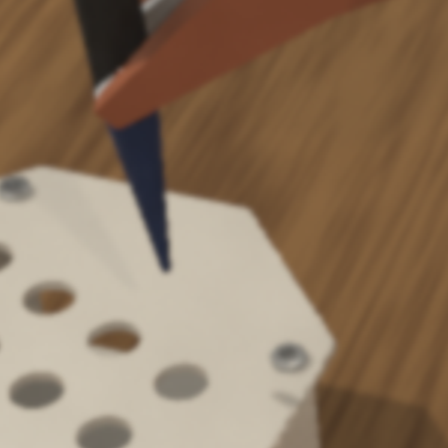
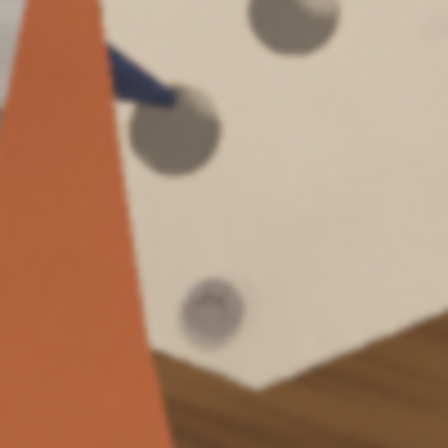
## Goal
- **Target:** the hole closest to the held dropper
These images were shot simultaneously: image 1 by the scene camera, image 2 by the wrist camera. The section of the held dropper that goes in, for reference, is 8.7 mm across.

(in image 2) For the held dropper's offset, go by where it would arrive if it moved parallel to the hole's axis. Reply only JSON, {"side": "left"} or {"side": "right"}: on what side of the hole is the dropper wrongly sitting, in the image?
{"side": "right"}

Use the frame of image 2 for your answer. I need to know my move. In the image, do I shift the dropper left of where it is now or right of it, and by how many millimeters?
Left of it, 0.8 mm

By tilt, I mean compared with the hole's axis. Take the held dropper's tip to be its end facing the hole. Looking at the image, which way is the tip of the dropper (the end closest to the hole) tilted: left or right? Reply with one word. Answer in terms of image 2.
right

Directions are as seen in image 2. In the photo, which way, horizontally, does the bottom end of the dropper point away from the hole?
Right

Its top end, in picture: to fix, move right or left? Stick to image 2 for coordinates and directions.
right
